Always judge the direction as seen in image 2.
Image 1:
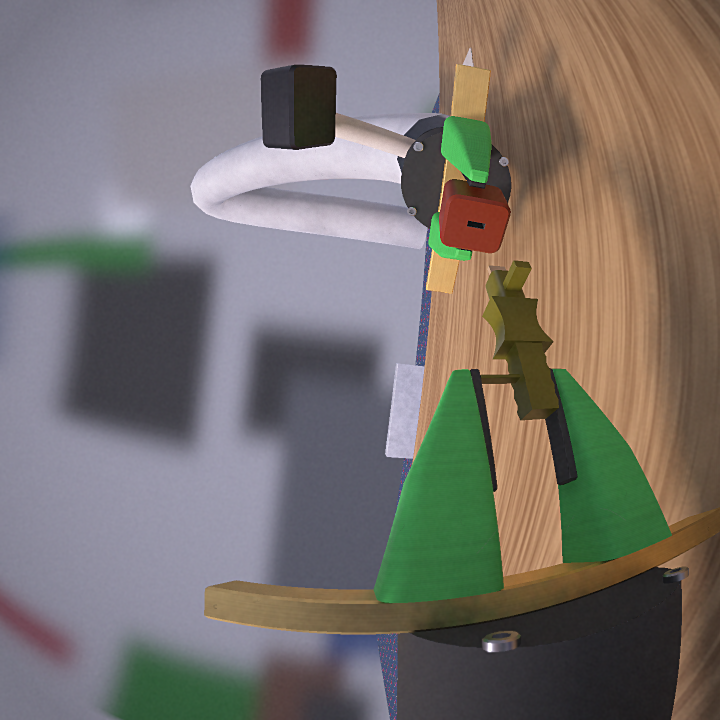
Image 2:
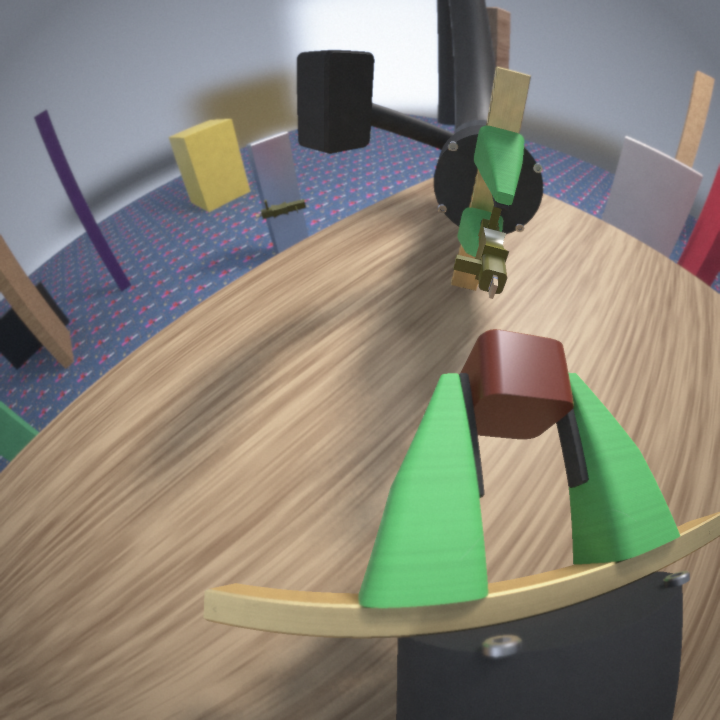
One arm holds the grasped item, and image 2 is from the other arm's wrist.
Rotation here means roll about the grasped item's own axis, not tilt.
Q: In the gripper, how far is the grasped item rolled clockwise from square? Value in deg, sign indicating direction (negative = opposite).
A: 0
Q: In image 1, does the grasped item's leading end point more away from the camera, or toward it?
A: Away
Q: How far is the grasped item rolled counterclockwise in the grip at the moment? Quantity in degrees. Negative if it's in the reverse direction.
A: 0
